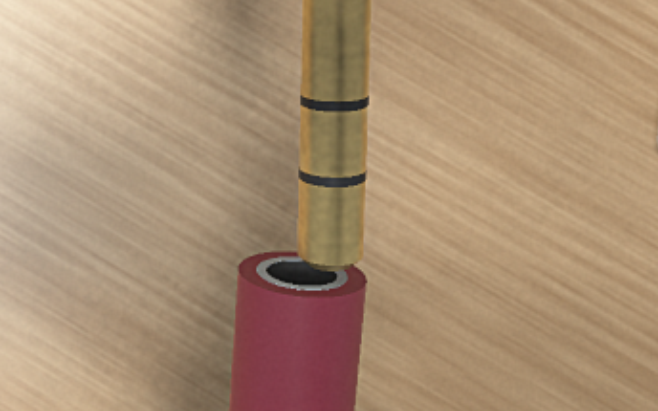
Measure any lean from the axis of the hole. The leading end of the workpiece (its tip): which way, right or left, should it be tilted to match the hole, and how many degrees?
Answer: Left, 3°
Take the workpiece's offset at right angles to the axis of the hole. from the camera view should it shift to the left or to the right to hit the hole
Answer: to the left
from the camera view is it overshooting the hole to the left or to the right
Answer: to the right
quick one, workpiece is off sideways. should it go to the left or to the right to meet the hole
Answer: to the left
